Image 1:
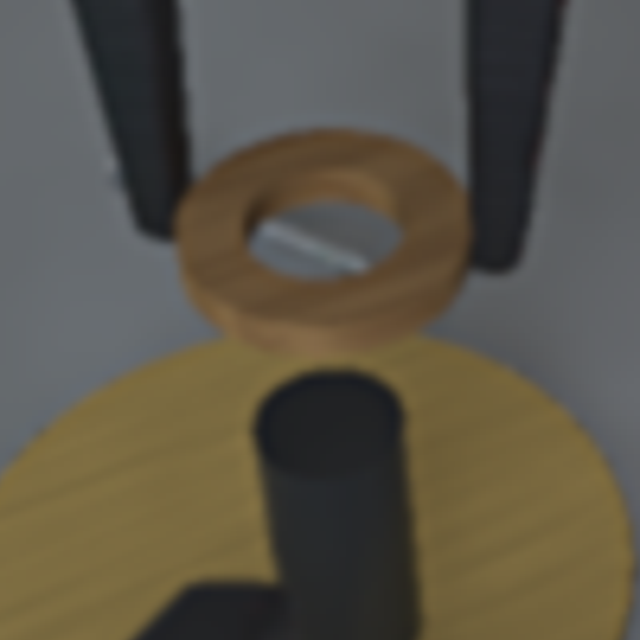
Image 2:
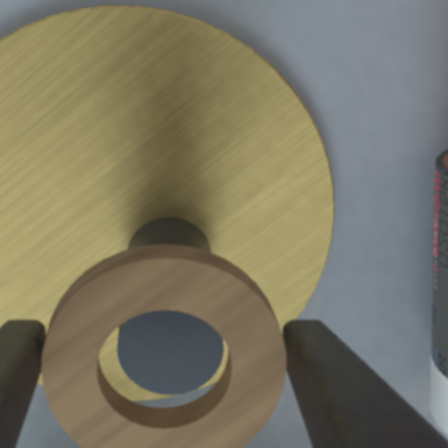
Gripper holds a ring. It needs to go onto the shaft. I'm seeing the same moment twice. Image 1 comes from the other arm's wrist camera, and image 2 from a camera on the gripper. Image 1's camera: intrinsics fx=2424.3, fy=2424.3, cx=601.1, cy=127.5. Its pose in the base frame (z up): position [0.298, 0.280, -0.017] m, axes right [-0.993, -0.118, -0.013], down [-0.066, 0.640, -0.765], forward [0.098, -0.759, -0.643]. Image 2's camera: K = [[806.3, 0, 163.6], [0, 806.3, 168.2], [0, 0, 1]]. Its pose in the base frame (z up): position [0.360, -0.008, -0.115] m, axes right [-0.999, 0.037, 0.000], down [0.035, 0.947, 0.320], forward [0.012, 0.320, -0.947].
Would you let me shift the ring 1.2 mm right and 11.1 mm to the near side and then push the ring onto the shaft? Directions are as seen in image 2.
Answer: No. That move goes the wrong way. Move the ring 1.2 mm right and 11.1 mm to the far side. Then push it straight on.
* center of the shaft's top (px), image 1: (328, 422)
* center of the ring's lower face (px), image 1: (326, 255)
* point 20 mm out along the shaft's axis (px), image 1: (314, 311)
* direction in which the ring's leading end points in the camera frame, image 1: [-0.02, 0.77, 0.64]
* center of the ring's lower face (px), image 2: (163, 351)
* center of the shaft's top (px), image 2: (170, 349)
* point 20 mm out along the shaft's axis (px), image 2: (171, 414)
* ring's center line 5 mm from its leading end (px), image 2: (164, 368)
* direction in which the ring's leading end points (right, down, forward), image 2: [-0.03, -0.31, 0.95]
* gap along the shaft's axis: 19.0 mm
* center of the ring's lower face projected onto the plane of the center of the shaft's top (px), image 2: (163, 295)
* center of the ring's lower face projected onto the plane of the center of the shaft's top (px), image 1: (339, 360)
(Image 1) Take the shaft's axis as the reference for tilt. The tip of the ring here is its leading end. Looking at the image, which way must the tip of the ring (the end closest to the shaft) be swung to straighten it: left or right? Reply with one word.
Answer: right
